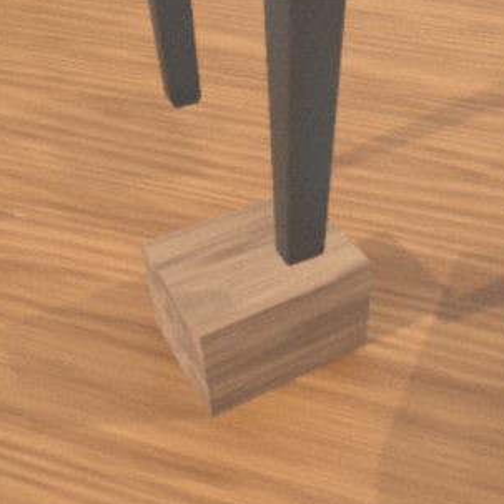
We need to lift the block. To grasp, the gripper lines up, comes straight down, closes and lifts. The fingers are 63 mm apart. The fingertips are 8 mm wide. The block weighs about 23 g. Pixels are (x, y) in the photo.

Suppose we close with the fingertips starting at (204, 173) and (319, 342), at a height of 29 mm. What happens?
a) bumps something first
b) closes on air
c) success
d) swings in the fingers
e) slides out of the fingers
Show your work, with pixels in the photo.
Way in: clear.
Between the pads: nothing. They close 2 mm short of it.
Answer: b
